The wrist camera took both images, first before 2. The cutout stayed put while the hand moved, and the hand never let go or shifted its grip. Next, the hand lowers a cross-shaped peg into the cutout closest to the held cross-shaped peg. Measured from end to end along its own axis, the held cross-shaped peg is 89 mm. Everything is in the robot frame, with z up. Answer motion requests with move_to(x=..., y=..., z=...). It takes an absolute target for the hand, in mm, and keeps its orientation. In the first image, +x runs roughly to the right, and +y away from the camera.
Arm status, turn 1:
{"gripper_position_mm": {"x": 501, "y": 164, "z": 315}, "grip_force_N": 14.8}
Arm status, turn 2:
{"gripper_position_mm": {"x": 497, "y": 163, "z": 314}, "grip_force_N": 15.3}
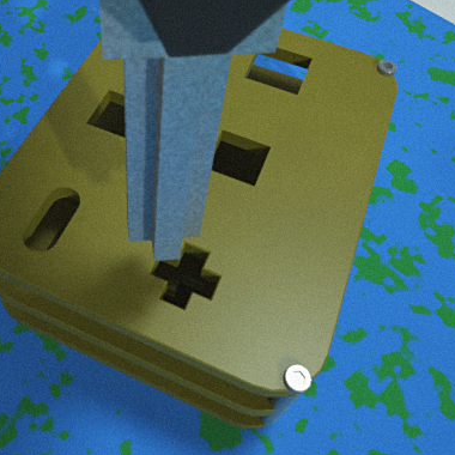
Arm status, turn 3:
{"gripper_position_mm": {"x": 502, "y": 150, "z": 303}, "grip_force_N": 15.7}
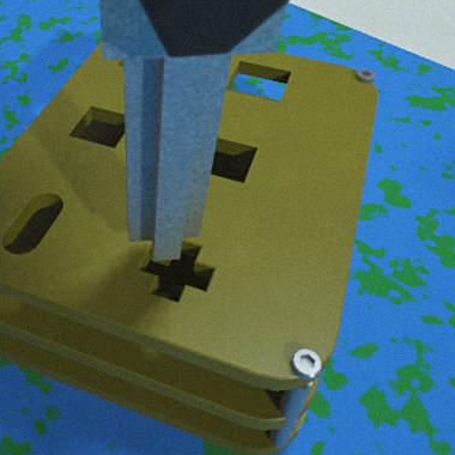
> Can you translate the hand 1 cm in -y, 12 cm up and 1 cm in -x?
move_to(x=492, y=140, z=423)

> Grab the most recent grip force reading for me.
15.7 N
